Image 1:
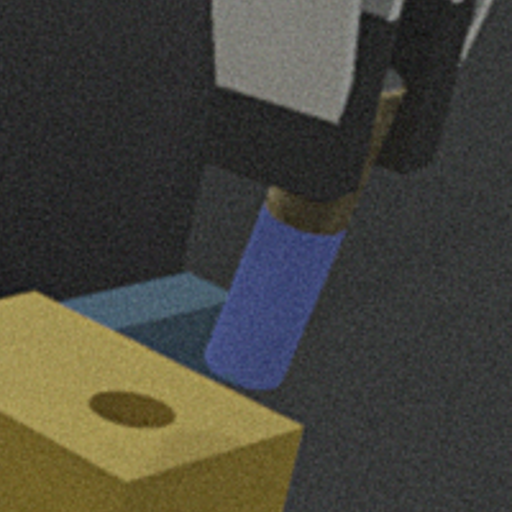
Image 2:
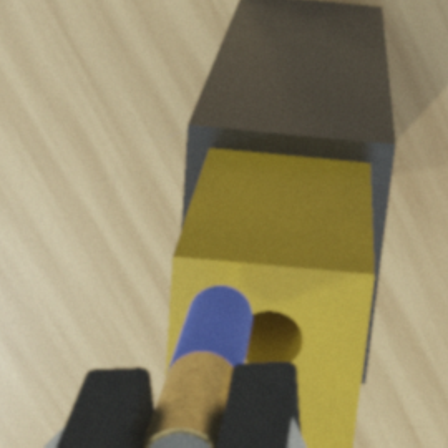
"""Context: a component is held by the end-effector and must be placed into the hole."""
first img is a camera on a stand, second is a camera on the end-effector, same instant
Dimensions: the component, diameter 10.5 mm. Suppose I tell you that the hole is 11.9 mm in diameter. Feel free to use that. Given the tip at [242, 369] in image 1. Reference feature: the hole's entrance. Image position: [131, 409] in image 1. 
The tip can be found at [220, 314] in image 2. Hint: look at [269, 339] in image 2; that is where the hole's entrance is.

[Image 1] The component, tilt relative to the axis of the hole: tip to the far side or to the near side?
far side

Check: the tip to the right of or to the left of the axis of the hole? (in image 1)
right

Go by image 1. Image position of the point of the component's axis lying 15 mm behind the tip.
[281, 273]

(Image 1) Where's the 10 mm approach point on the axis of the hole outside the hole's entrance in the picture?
[145, 342]

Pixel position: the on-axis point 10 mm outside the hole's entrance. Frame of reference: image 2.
[264, 376]

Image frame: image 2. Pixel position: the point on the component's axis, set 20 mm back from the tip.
[205, 373]

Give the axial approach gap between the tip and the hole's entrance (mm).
8.6

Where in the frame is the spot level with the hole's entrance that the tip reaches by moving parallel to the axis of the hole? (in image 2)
[227, 285]

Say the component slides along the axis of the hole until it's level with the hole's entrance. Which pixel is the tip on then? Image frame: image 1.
[229, 427]

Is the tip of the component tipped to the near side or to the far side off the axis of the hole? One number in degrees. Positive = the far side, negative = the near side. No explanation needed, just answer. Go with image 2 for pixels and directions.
10
